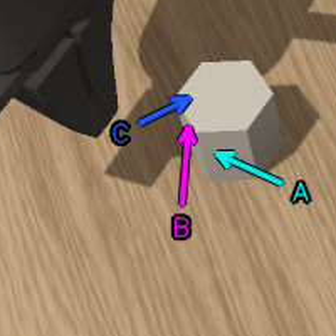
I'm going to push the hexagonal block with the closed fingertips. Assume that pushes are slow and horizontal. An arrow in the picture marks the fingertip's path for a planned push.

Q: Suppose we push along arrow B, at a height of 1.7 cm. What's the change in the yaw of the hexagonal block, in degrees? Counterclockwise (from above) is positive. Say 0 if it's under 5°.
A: -25
